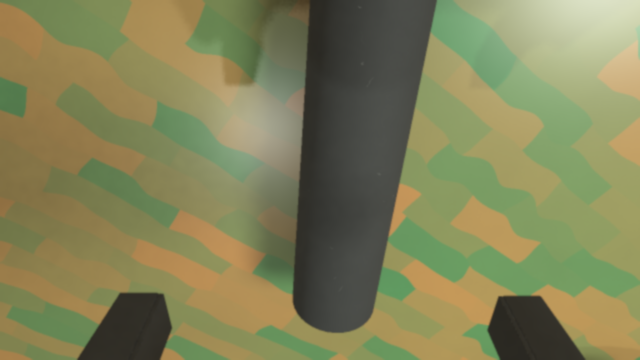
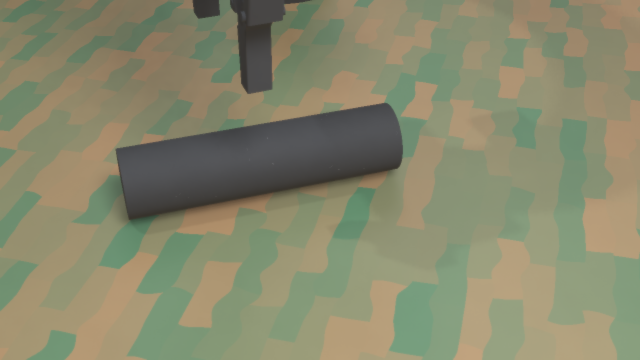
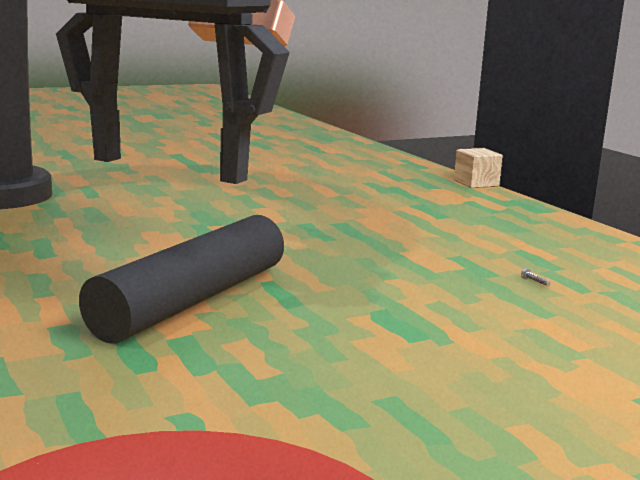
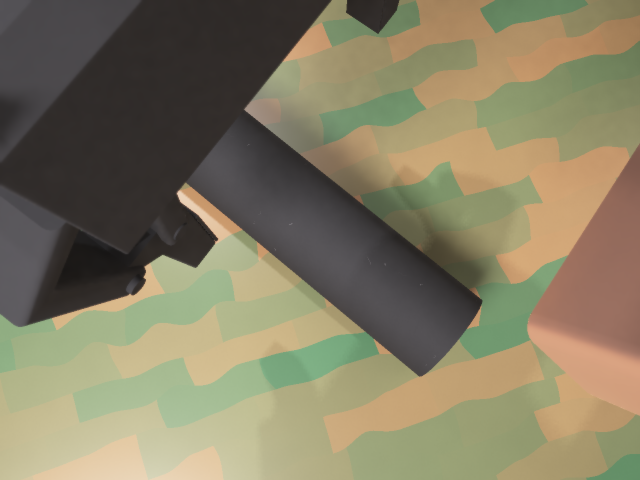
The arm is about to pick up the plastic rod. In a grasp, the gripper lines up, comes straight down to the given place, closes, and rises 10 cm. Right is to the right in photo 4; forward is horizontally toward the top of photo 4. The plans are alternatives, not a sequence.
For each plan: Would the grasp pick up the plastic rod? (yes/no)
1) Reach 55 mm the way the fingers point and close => no
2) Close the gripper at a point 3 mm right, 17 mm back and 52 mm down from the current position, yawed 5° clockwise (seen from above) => no
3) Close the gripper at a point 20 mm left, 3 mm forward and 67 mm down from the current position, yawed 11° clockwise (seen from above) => yes
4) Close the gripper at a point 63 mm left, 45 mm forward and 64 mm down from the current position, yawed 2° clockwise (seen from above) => no
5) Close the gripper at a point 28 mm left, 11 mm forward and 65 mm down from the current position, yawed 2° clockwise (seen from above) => yes
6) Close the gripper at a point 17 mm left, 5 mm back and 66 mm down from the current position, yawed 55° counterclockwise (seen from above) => no
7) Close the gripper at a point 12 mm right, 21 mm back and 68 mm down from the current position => yes
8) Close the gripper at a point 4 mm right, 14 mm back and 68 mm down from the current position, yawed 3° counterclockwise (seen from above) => yes
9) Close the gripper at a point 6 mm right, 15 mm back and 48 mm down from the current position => no
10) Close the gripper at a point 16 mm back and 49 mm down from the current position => no
